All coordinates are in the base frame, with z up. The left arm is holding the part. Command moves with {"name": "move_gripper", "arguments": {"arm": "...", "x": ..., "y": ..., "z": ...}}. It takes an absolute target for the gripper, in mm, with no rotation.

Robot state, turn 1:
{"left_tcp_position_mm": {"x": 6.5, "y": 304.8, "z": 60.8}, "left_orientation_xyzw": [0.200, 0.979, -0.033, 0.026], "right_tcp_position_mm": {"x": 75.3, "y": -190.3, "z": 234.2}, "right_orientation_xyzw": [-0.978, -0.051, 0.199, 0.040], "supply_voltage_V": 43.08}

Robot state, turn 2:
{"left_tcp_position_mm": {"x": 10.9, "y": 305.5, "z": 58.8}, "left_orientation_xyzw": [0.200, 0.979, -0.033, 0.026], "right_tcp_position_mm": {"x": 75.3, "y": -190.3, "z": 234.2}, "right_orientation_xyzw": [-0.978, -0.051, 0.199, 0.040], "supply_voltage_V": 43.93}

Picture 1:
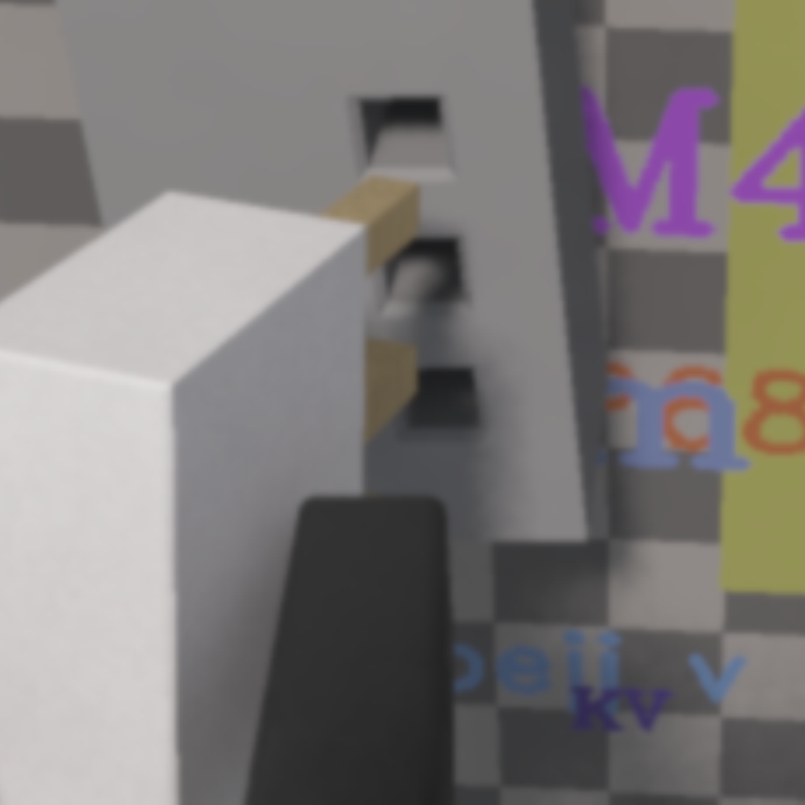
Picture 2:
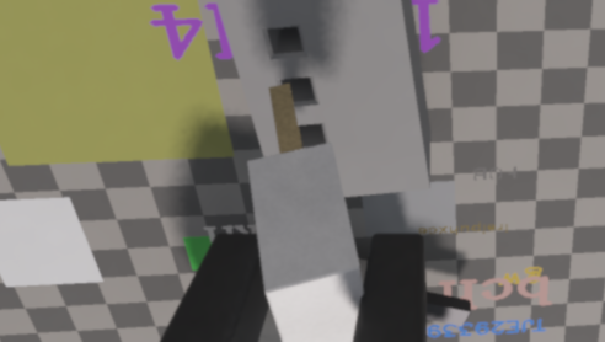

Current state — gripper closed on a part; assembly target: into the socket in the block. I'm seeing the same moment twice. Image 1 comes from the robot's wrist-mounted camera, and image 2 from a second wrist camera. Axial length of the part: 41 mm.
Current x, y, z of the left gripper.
{"x": 10.9, "y": 305.5, "z": 58.8}
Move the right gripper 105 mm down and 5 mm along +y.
{"name": "move_gripper", "arguments": {"arm": "right", "x": 75.3, "y": -185.3, "z": 129.2}}
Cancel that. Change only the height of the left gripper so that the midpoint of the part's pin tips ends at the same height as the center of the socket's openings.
{"name": "move_gripper", "arguments": {"arm": "left", "x": 10.9, "y": 305.5, "z": 47.0}}
